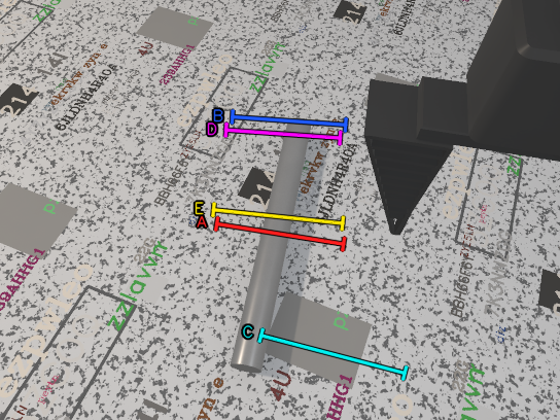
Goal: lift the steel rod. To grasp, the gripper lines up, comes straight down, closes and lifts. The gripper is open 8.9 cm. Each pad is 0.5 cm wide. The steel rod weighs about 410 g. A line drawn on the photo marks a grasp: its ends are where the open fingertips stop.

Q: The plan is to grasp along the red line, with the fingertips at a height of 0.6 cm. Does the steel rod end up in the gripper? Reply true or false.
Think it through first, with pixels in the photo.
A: Open fingertips: (216, 223) and (343, 244)
Way in: clear.
The fingers overlap it by 1.3 cm from their tips.
Width at the pads: 1.9 cm
Once gripped, the pads press on it head-on.
Weight: about 410 g
Center of mass: (276, 229), 0.1 cm horizontally from the middle of where it's gripped
The pads can hold that.
Answer: true
